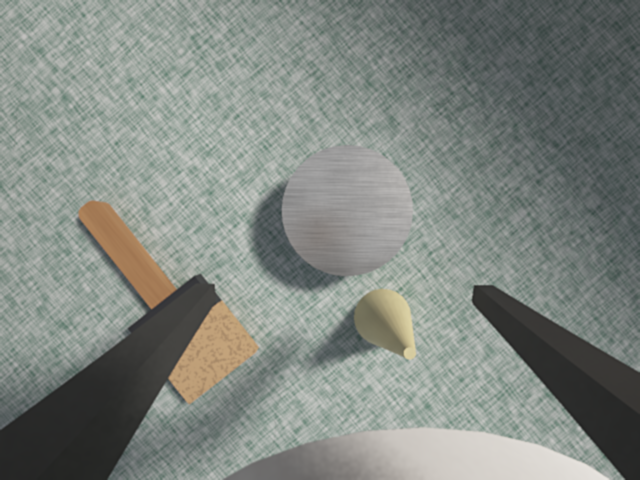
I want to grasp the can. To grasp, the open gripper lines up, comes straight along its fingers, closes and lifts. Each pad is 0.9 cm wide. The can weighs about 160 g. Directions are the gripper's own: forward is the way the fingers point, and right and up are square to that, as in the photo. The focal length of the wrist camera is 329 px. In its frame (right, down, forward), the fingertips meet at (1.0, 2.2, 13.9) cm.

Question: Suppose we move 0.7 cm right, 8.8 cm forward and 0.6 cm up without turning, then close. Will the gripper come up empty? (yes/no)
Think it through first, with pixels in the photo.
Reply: Open fingertips: (265, 227) and (427, 228)
Their height above the table: 2.6 cm
Way in: clear.
The fingers overlap it by 1.1 cm from their tips.
Width at the pads: 8.3 cm
Once gripped, the pads press on it about 10° from head-on.
Weight: about 160 g
Center of mass: (345, 212)
The pads can hold that.
Answer: no

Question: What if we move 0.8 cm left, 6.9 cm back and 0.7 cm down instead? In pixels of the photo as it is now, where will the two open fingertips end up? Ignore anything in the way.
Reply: (91, 449) and (568, 452)

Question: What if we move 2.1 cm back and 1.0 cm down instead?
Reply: (200, 339) and (493, 340)
